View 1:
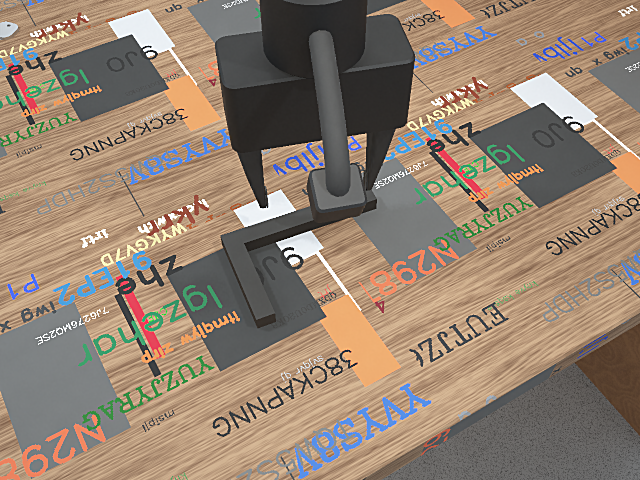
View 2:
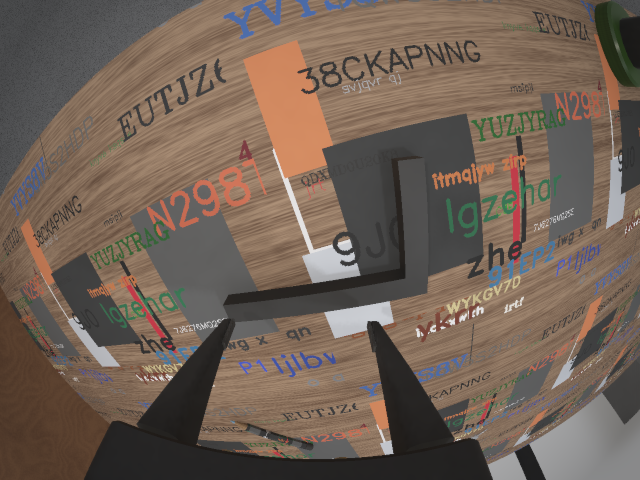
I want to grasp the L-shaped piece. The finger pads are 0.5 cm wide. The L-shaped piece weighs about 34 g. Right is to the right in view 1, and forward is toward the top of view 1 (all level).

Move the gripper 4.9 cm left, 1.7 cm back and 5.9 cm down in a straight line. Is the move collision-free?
No
